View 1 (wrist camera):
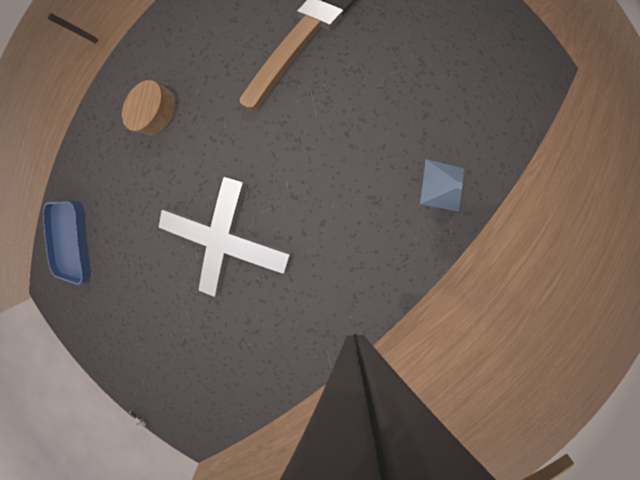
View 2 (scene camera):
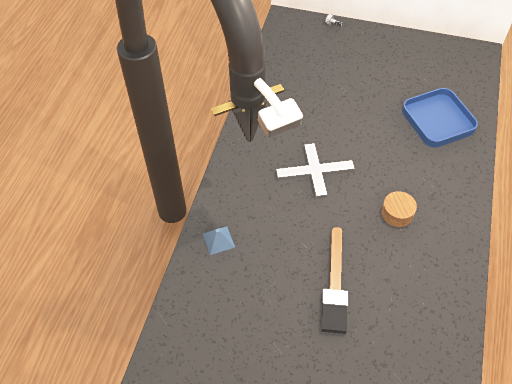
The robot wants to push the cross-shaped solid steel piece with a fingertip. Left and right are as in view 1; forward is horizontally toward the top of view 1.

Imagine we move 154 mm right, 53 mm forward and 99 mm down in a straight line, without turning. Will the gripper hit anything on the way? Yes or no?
No
